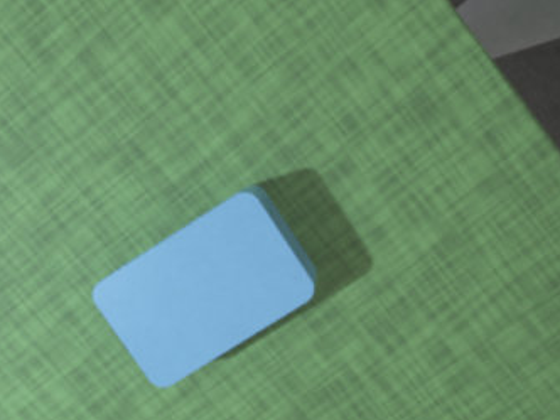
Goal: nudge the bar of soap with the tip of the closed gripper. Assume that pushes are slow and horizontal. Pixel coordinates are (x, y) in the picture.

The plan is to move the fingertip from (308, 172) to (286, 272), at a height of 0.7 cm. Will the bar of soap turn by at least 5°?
Yes
